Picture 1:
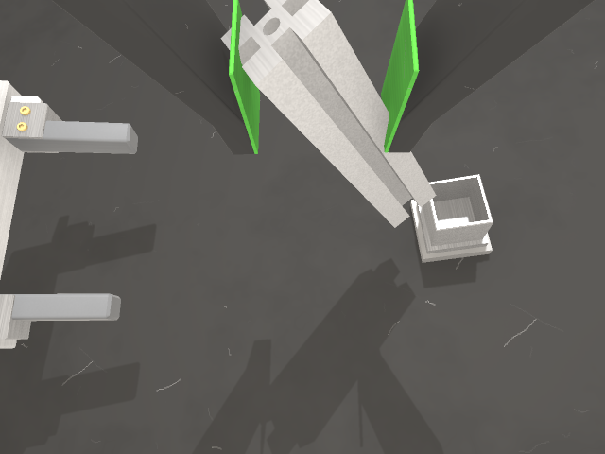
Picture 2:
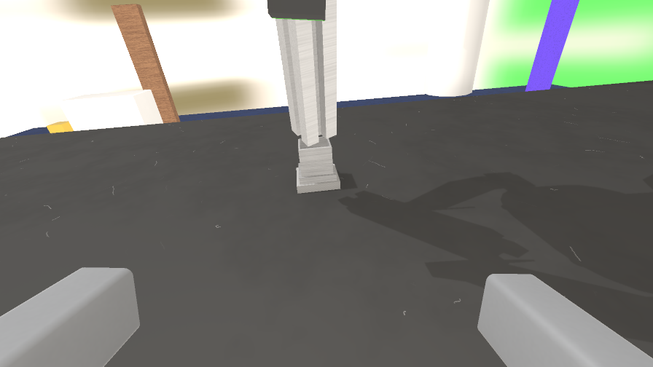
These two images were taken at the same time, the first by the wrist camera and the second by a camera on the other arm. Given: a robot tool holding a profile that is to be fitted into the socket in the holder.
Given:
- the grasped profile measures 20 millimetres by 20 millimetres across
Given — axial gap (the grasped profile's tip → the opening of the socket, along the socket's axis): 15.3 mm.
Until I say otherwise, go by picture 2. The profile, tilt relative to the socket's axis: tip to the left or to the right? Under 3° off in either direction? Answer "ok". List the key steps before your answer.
Tip at [313, 132]
50 mm back along its center line: [307, 44]
If it were straight, that would be at [305, 39]
The difference has a component of 1.1 px to the right
At about 2.01 px/mm, that's 1.1 / 2.01 = 0.5 mm
Its back end leans asin(0.5 / 50) = 1° that way, so its tip points to the left
Answer: ok
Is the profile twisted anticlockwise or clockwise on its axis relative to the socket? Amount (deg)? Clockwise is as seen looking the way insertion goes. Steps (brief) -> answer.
Across its tip, its midline runs from [299, 138] to [327, 127]
Matched to the socket, that would run from [297, 134] to [330, 130]
So it's rolled about 26° anticlockwise
Answer: Anticlockwise, 26°
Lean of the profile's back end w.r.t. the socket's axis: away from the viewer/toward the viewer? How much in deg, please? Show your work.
If it were straight, the profile would be seen about 72° from end-on
It's seen about 55° from end-on
Its back end leans 72 - 55 = 17° toward the viewer, so its tip points away from the viewer
Answer: Toward, 17°
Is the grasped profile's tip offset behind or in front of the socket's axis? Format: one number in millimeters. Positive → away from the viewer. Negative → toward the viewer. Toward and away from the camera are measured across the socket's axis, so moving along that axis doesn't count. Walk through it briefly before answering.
Picture 2: tip at [313, 132], socket at [313, 142]
Picture 1: tip at [400, 194], socket at [458, 201]
Let g be the gap along the axis, d the offset away from picture 2's camera, and s the offset to the right in picture 2
s ≈ 0.6 mm
In picture 2 it looks 6.1 mm out along the axis: 0.94 g + 0.34 d = 6.1
In picture 1 it looks -21.7 mm across the axis (right is positive): 0.89 d + 0.46 s = -21.7
Solving: g = 15.4 mm, d = -24.7 mm
Answer: -24.7
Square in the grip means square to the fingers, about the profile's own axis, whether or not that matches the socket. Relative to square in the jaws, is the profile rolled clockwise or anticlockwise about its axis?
Anticlockwise
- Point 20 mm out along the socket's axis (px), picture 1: [466, 179]
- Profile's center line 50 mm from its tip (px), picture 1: [353, 133]
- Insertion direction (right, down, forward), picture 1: [0.19, 0.36, 0.91]
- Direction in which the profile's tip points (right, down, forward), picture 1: [0.48, 0.30, 0.82]
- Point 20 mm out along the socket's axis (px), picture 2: [311, 114]
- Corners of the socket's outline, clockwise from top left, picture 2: [299, 139], [326, 136], [329, 146], [300, 148]
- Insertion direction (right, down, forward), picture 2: [0.06, 0.87, 0.48]
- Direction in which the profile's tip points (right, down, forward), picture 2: [0.03, 0.69, 0.72]
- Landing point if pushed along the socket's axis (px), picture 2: [316, 155]
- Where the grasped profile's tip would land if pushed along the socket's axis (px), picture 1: [399, 209]
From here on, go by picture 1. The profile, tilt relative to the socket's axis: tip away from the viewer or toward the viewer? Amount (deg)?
Away, 7°
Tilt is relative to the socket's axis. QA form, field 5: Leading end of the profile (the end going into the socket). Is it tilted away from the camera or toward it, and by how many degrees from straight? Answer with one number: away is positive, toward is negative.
7°
